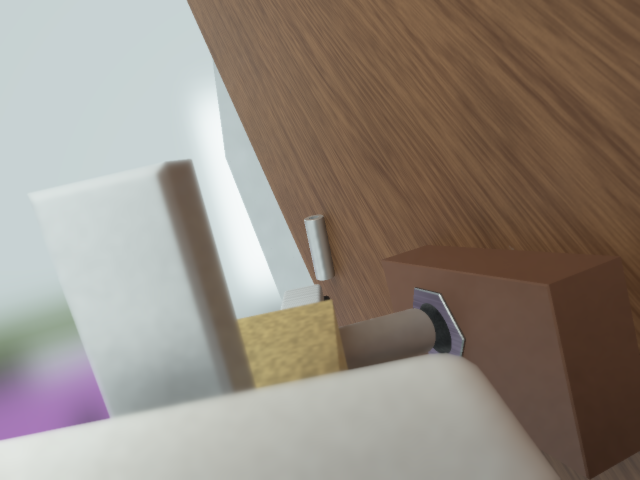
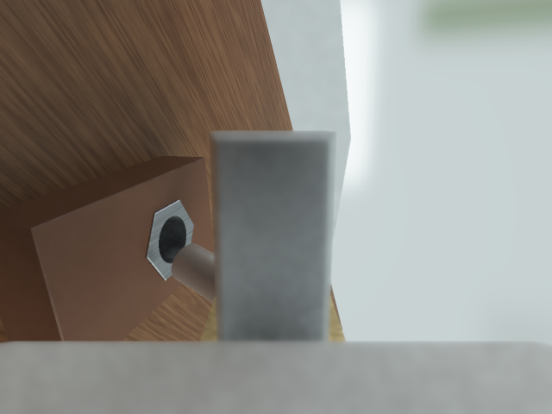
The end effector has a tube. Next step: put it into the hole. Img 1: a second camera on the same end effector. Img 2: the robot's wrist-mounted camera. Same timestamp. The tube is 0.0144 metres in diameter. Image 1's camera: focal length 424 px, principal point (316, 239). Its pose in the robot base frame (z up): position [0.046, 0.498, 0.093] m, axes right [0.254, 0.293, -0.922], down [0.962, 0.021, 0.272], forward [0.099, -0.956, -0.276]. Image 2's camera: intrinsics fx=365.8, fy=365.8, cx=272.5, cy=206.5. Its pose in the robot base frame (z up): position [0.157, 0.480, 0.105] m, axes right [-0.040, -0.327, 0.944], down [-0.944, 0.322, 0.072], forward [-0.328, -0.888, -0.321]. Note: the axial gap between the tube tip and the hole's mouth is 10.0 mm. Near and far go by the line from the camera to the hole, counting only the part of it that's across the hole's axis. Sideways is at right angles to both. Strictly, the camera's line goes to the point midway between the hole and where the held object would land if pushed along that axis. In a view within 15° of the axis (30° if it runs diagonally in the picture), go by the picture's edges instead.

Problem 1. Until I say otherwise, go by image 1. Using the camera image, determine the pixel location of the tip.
(417, 330)

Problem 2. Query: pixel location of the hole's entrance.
(434, 328)

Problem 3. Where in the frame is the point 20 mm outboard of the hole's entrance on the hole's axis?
(383, 348)

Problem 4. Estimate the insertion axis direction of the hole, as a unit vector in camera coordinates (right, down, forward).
[0.92, -0.27, 0.28]

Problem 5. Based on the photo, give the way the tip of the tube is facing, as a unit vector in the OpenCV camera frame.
[0.82, -0.09, 0.56]

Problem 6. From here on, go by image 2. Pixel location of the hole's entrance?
(173, 239)

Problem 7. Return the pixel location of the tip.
(187, 261)

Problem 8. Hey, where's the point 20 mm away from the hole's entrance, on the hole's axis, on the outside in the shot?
(219, 244)

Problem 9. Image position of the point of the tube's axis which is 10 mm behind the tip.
(206, 273)

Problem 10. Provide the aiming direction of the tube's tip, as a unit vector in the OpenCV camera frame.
[-0.80, -0.33, 0.51]

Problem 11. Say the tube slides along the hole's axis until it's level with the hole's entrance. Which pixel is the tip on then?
(163, 258)

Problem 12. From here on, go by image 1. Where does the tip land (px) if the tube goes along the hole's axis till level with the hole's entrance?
(443, 320)

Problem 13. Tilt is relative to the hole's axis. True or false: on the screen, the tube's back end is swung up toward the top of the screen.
True

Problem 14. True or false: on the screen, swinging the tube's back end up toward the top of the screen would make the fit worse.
True

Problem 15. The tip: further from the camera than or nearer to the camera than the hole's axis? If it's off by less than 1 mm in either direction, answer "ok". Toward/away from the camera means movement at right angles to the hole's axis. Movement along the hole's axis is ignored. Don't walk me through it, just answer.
nearer

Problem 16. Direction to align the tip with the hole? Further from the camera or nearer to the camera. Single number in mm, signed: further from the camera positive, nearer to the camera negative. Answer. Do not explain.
+8.5

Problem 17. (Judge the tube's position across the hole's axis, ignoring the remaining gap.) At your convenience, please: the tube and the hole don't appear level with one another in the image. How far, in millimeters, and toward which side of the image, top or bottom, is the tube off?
Toward the top, 1.4 mm

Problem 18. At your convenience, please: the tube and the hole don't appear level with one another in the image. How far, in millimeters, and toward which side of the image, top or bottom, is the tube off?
Toward the top, 1.4 mm

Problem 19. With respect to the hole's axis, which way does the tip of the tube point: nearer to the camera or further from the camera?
further

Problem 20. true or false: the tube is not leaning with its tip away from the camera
false

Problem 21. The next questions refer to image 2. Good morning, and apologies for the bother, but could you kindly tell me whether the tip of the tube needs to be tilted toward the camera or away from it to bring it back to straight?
Toward

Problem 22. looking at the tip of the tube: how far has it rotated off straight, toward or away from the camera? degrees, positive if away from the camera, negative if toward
+10.3°

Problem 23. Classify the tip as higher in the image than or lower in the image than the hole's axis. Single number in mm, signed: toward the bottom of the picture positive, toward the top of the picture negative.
+7.6

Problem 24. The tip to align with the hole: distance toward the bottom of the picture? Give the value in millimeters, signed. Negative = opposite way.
-7.6
